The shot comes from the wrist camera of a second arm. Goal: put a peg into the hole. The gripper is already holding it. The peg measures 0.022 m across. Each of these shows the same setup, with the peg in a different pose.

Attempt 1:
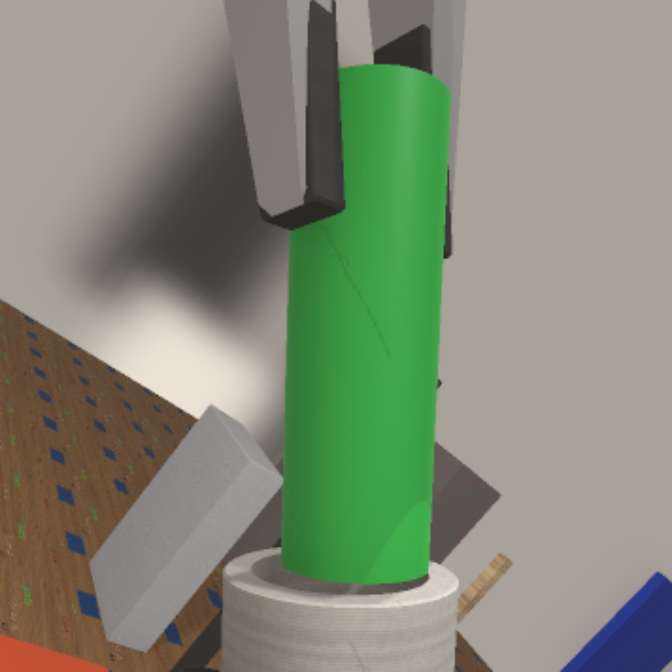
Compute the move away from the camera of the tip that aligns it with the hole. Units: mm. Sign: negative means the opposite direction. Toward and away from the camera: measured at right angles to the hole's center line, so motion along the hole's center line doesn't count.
0.2
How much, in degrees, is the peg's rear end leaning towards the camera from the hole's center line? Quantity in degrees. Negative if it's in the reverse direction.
0.0
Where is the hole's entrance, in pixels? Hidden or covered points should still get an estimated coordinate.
x=339, y=569
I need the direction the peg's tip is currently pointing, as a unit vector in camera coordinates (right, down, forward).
[-0.03, 1.00, 0.09]

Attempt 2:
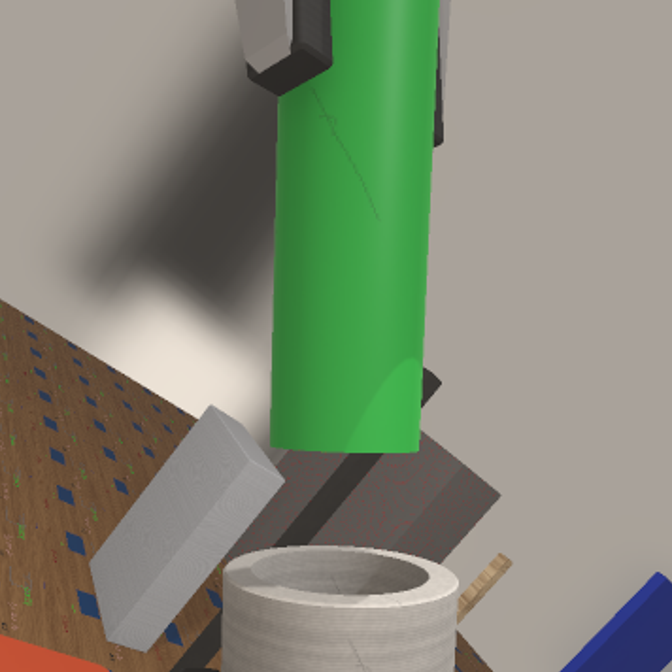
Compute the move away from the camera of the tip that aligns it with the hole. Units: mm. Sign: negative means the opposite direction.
0.0
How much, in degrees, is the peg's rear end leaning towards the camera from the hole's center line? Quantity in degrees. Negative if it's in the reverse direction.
0.0
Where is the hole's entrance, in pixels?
x=339, y=569
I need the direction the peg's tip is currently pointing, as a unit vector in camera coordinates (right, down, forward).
[-0.03, 1.00, 0.09]

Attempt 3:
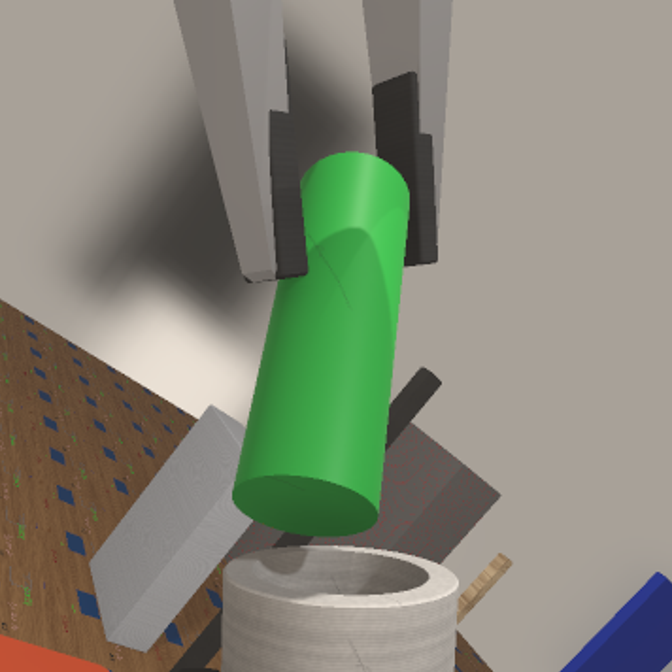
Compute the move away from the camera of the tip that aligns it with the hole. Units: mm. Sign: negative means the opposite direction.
0.7
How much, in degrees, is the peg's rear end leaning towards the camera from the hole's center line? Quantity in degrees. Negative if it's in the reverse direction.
-32.1
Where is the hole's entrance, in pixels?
x=339, y=569
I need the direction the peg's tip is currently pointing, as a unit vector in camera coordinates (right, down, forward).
[-0.16, 0.88, -0.45]

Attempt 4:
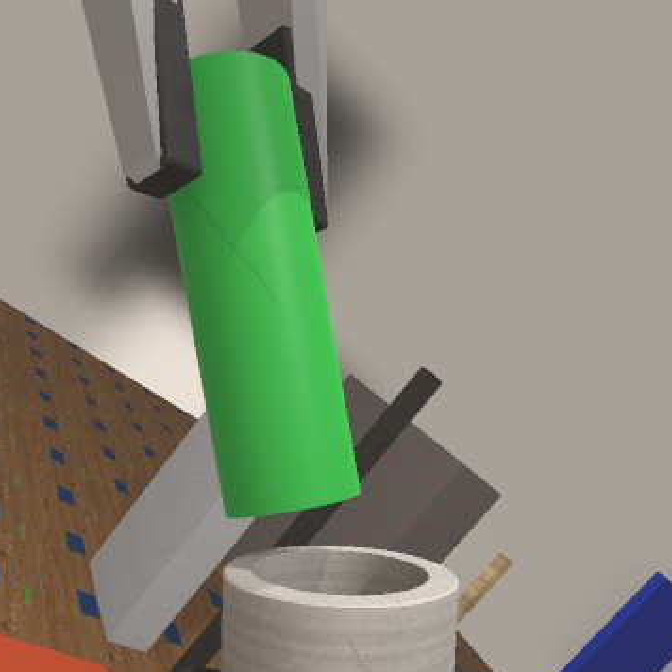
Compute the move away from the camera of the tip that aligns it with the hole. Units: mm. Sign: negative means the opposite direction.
-6.7
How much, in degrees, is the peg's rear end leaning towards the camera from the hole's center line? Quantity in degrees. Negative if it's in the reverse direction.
-2.8
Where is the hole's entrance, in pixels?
x=339, y=569
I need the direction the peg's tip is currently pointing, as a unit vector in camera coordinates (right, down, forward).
[0.17, 0.98, 0.03]

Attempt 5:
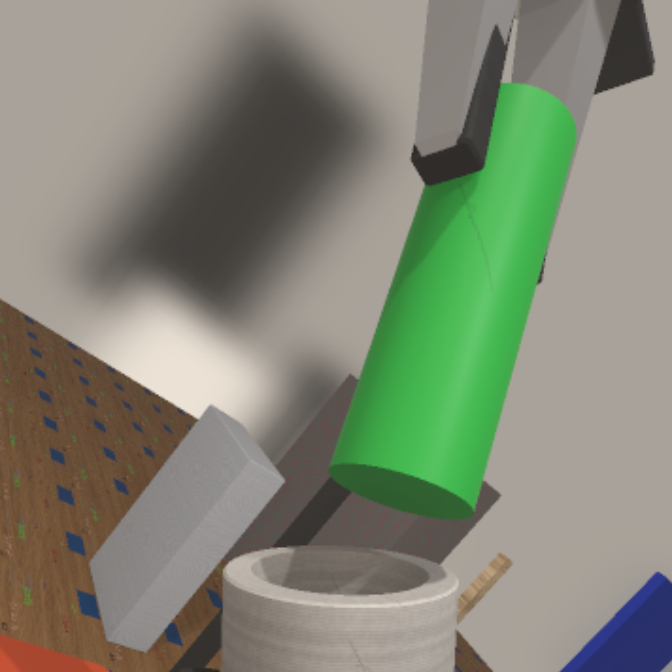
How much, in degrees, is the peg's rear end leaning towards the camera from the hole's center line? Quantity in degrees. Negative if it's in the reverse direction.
-21.0
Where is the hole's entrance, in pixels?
x=339, y=569
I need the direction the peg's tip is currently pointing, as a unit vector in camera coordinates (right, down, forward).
[-0.33, 0.92, -0.23]

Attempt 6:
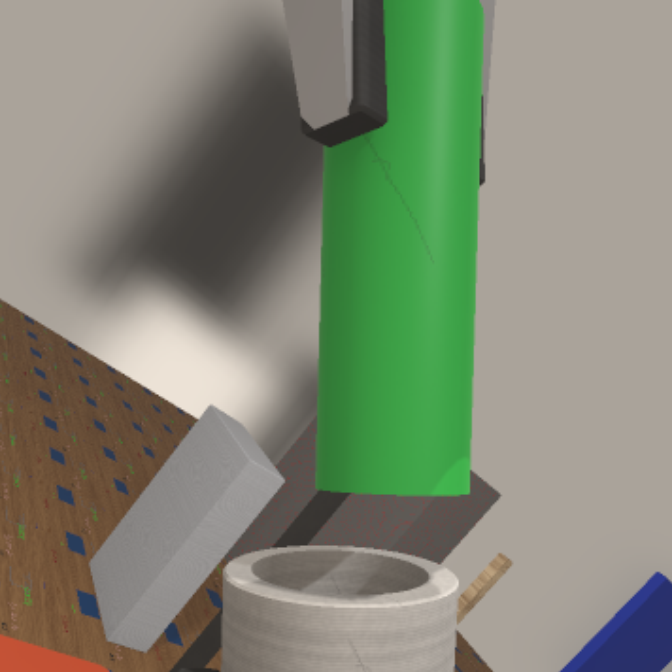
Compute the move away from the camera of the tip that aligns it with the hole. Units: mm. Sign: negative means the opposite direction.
1.9
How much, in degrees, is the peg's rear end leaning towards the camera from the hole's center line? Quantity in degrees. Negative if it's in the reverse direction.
-3.8
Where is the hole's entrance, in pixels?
x=339, y=569
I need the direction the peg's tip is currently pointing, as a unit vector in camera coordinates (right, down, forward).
[-0.02, 1.00, 0.02]

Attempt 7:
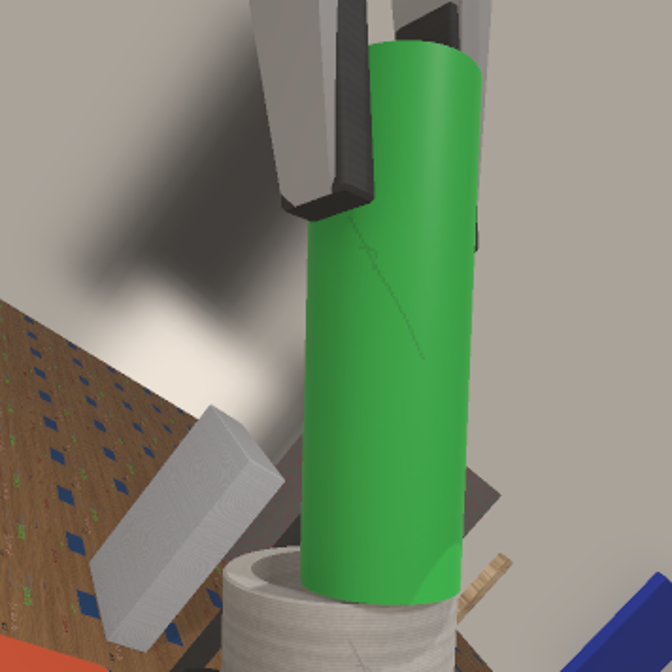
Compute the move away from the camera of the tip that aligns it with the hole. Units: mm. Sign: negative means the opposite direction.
7.1
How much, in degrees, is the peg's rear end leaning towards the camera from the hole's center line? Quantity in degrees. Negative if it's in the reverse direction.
-0.8
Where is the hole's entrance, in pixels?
x=339, y=569
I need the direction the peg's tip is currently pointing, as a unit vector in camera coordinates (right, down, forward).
[-0.02, 1.00, 0.07]

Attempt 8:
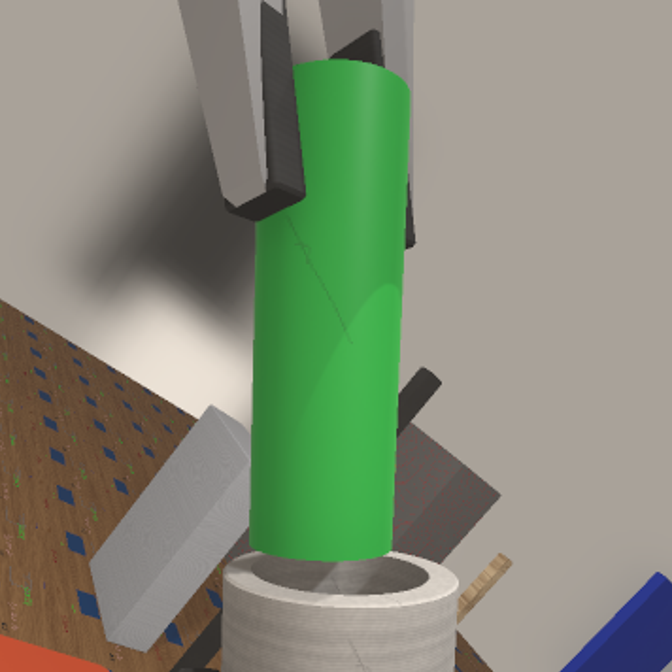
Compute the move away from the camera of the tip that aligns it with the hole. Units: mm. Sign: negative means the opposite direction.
-2.6
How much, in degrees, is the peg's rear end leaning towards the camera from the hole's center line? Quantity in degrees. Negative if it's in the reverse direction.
0.0
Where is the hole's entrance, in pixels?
x=339, y=569
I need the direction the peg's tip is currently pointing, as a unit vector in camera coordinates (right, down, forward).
[-0.03, 1.00, 0.09]
